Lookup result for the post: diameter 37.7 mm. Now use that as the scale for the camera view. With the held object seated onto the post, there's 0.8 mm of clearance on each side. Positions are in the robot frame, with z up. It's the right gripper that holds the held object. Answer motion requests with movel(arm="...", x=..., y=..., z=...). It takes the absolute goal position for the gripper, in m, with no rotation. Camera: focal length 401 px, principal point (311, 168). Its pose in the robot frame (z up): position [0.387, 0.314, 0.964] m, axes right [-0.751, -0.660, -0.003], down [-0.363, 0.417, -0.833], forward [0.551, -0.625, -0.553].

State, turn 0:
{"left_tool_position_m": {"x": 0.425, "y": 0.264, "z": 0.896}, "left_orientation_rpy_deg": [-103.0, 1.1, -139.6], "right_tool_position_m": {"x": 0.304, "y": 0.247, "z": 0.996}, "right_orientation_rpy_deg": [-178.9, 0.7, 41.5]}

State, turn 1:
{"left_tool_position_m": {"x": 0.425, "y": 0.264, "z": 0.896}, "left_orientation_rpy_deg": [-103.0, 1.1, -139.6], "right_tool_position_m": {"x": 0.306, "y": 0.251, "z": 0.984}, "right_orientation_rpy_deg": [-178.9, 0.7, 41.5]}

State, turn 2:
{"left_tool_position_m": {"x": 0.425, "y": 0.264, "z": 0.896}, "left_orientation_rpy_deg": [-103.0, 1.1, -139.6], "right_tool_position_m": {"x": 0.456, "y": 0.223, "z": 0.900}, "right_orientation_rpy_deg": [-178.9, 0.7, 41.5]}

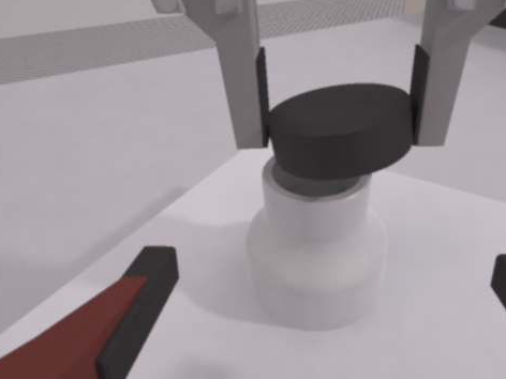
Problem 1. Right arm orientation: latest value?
[-178.9, 0.7, 41.5]
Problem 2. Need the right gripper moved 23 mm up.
movel(arm="right", x=0.456, y=0.223, z=0.923)
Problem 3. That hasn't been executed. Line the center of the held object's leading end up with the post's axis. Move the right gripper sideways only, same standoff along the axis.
movel(arm="right", x=0.464, y=0.227, z=0.900)
